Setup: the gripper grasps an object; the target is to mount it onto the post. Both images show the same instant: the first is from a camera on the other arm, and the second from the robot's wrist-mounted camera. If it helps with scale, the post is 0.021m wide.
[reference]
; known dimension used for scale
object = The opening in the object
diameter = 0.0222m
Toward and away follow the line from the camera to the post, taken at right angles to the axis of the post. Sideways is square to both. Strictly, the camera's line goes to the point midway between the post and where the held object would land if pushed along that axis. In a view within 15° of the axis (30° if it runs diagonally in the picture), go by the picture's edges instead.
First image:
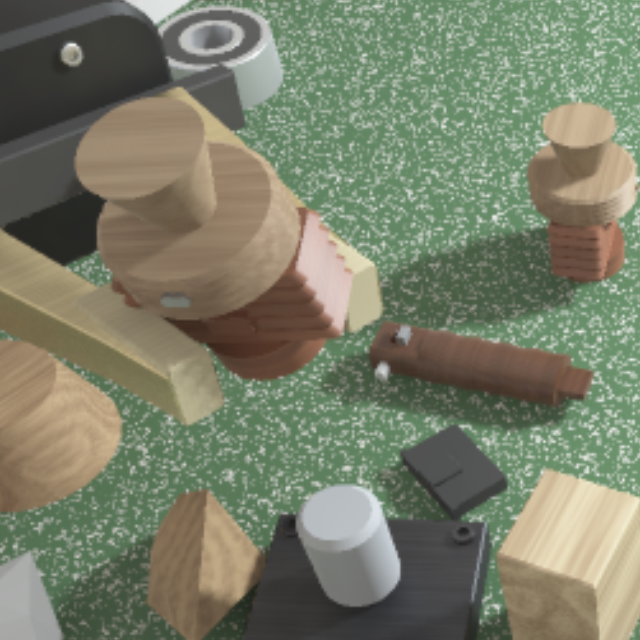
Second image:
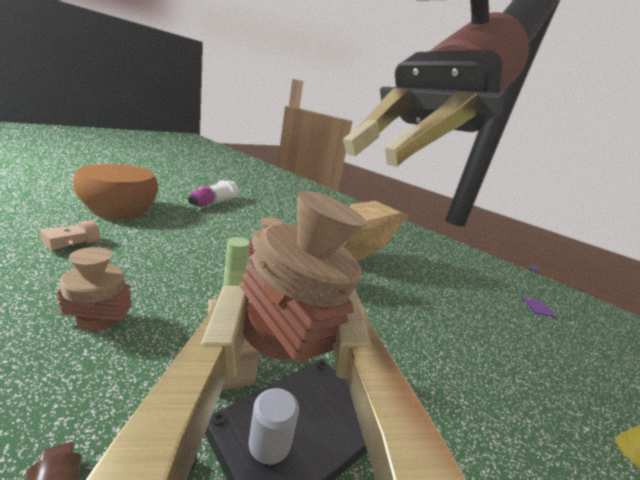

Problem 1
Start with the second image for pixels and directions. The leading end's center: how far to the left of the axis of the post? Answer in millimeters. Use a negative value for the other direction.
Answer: 5.6

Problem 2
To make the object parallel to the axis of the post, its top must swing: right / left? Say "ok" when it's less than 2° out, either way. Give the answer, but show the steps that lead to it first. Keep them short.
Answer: Leading end at [276, 332]
50 mm back along its center line: [329, 213]
If it were straight, that would be at [296, 204]
The difference has a component of 34.1 px right
At about 3.23 px/mm, that's 34.1 / 3.23 = 10.6 mm
Its top leans asin(10.6 / 50) = 12° that way, so its leading end points left
=> left

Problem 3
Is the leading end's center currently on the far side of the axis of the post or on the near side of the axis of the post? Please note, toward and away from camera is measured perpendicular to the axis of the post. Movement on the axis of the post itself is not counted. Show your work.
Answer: The second image: leading end at [276, 332], post at [277, 404]
The first image: leading end at [273, 330], post at [337, 512]
Let g be the gap along the axis, d the offset away from the second image's camera, and s the offset to the right in the second image
s ≈ -5.6 mm
In the second image it looks 23.1 mm out along the axis: 0.62 g + 0.79 d + 0.02 s = 23.1
In the first image it looks 40.8 mm out along the axis: 0.64 g - 0.72 d - 0.27 s = 40.8
Solving: g = 50.2 mm, d = -10.0 mm
=> near side
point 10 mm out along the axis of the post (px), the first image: [327, 487]
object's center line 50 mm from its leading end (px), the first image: [146, 155]
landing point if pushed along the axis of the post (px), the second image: [261, 422]
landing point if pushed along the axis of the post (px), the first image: [331, 478]

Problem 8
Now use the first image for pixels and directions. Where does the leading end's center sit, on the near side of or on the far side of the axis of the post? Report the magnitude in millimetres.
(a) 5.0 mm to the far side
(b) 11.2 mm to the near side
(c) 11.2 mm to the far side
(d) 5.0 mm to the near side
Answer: c

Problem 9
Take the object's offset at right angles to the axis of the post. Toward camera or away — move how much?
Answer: 11.2 mm toward the camera.

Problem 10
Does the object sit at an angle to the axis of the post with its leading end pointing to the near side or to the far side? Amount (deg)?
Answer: far side, 6°
